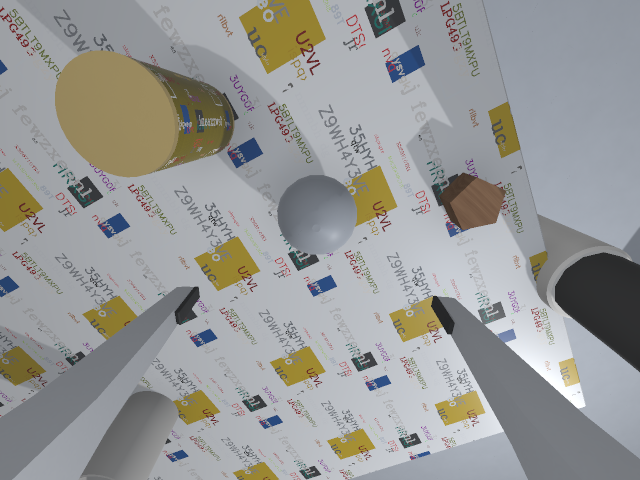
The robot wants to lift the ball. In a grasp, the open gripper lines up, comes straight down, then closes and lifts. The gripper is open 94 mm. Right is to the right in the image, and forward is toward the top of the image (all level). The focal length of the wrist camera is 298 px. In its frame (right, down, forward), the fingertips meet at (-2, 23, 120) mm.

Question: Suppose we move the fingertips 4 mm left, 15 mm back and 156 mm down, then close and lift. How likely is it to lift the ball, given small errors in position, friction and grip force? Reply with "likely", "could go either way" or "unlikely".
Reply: likely

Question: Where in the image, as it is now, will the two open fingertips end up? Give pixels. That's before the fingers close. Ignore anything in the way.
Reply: (264, 215) and (367, 219)

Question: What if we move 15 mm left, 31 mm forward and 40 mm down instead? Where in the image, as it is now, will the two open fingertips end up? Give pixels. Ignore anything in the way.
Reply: (191, 193) and (382, 201)

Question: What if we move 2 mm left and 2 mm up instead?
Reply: (193, 293) and (428, 303)
